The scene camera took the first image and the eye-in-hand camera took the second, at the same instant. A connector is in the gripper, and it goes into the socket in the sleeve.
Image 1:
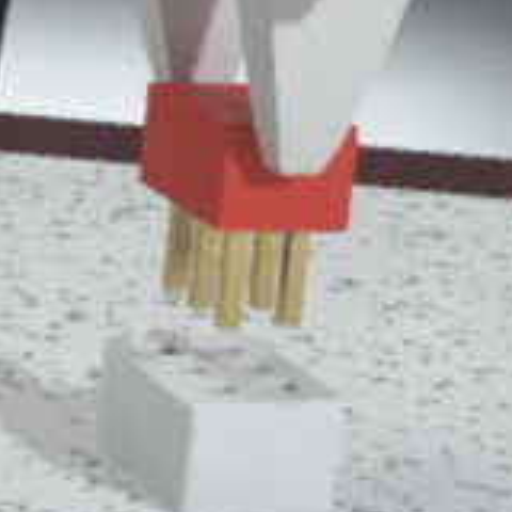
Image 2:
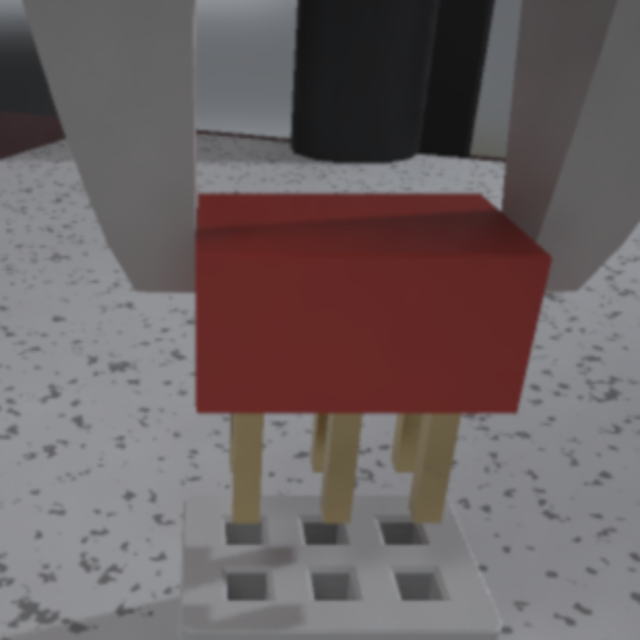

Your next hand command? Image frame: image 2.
It's lined up and straight, so push it straight in.
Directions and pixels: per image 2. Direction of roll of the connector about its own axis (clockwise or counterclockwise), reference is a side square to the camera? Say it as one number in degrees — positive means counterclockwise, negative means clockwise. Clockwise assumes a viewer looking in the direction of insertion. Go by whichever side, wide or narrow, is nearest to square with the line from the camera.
+10
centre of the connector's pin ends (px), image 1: (229, 307)
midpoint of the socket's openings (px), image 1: (221, 367)
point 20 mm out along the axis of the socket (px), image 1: (231, 262)
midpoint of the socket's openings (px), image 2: (327, 554)
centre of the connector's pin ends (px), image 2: (329, 489)
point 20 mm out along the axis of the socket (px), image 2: (339, 438)
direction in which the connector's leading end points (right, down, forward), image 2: [0.00, 0.86, 0.51]
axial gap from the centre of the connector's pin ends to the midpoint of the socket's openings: 1.12 cm
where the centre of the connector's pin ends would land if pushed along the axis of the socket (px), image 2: (323, 551)
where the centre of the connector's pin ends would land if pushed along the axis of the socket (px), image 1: (224, 366)
